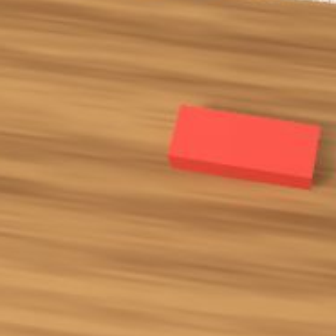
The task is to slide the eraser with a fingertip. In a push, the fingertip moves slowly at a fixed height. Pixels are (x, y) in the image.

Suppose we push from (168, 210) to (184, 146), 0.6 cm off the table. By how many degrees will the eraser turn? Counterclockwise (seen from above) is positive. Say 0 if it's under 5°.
-26
